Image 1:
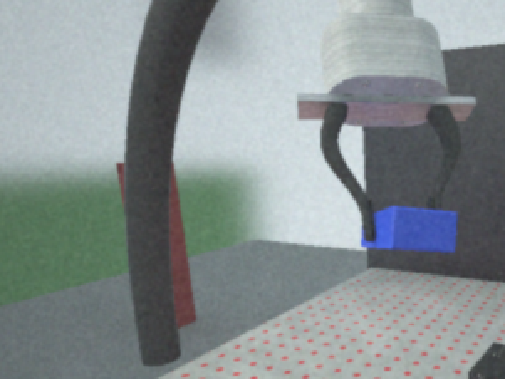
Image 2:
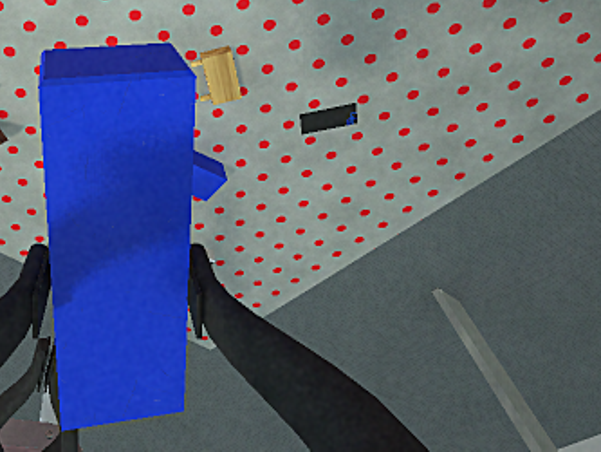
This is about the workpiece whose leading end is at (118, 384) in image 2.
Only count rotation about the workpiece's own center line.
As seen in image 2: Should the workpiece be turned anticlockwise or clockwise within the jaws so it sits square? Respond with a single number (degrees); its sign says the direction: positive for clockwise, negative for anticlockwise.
8
